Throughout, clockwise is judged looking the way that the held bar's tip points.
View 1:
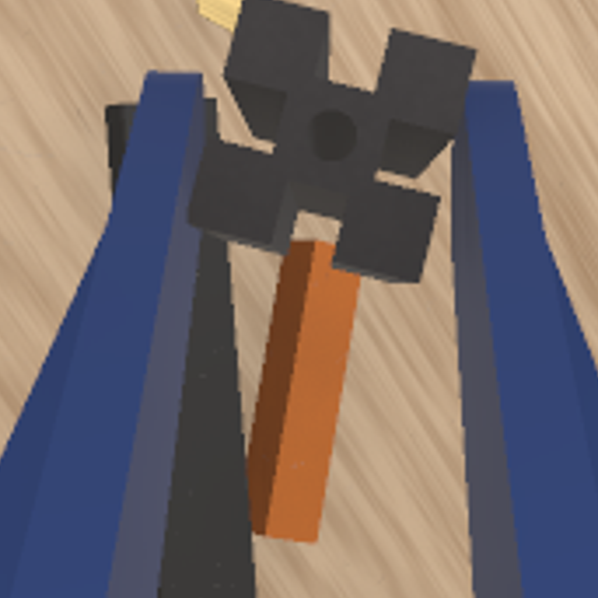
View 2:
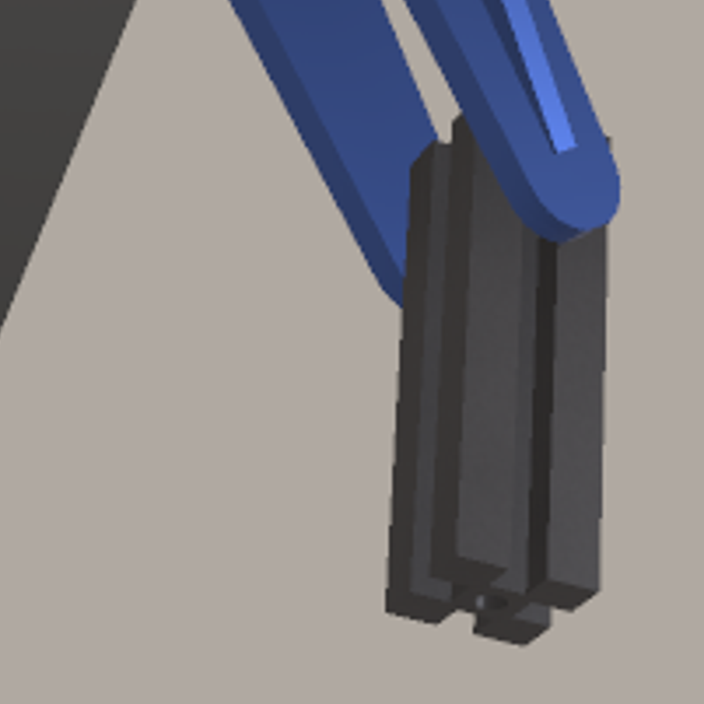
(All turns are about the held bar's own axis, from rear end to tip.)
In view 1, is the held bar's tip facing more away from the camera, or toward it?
away
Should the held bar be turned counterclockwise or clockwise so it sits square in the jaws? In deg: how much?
13° counterclockwise
